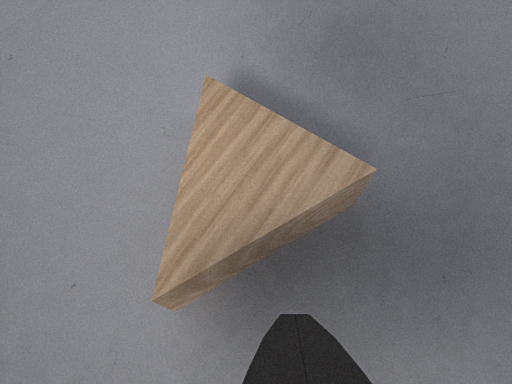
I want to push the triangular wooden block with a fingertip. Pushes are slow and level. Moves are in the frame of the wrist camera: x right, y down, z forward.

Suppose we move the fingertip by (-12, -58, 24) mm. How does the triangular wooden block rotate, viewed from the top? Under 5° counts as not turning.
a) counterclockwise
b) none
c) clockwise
a

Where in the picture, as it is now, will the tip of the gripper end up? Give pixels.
(256, 146)

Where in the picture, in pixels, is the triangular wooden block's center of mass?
(248, 191)

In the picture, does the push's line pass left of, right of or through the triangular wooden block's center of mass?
Right of it
